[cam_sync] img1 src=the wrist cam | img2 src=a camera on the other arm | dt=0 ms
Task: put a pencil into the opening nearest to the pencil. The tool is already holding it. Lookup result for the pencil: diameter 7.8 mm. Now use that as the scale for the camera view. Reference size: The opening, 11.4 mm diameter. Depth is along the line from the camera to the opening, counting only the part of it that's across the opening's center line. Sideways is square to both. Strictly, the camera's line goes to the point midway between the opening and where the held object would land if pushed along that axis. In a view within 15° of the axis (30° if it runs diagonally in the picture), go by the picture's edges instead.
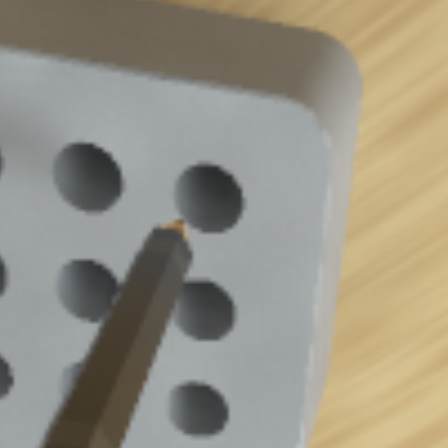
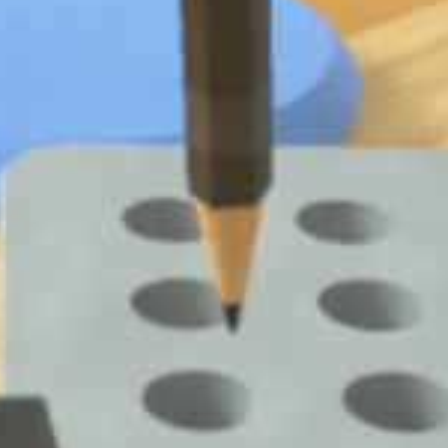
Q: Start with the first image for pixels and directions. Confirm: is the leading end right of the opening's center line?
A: No
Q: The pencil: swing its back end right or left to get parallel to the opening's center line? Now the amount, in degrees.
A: 2 degrees left
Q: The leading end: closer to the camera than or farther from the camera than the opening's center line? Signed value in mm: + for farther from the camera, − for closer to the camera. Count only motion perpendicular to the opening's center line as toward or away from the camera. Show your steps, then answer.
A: The first image: leading end at [180, 220], opening at [208, 199]
The second image: leading end at [233, 331], opening at [199, 400]
Let g be the gap along the axis, d the offset away from the first image's camera, and s the offset to the right in the first image
s ≈ -1.9 mm
In the first image it looks 5.1 mm out along the axis: 0.41 g + 0.91 d + 0.01 s = 5.1
In the second image it looks 6.7 mm out along the axis: 0.86 g + 0.48 d + 0.17 s = 6.7
Solving: g = 6.7 mm, d = 2.6 mm
=> +2.6
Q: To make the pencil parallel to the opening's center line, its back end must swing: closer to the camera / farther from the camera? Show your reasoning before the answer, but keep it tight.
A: Leading end at [180, 220]
50 mm back along its center line: [129, 337]
If it were straight, that would be at [89, 370]
The difference has a component of 46.7 px closer to the camera
At about 6.91 px/mm, that's 46.7 / 6.91 = 6.8 mm
Its back end leans asin(6.8 / 50) = 8° that way, so its leading end points farther from the camera
=> Farther
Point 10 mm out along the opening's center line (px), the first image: [194, 222]
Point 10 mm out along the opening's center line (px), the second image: [206, 308]
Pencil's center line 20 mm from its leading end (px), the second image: [229, 146]
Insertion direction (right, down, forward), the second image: [-0.04, 0.84, 0.55]
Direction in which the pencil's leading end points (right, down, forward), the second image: [0.05, 0.77, 0.63]
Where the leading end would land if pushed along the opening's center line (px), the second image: [228, 392]
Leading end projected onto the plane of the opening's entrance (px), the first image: [190, 205]
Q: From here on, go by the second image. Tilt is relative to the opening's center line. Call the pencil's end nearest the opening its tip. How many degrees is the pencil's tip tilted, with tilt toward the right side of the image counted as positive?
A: 5°
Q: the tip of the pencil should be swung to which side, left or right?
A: left
